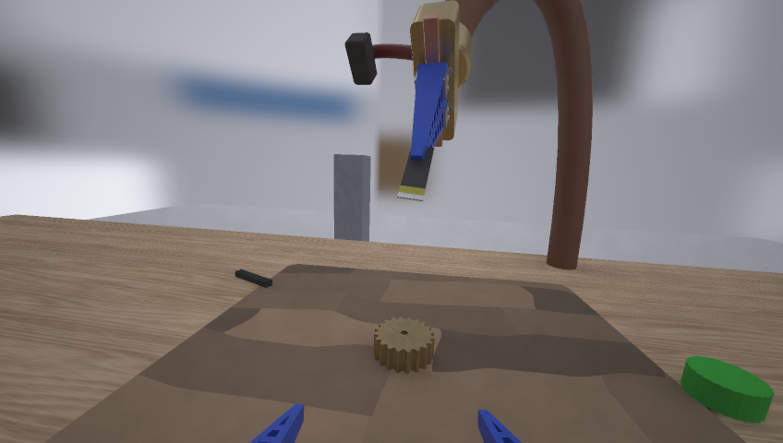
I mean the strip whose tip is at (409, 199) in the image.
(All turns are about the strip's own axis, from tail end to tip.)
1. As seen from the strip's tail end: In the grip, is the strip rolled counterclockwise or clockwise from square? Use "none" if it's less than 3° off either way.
counterclockwise
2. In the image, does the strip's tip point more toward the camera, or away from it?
toward
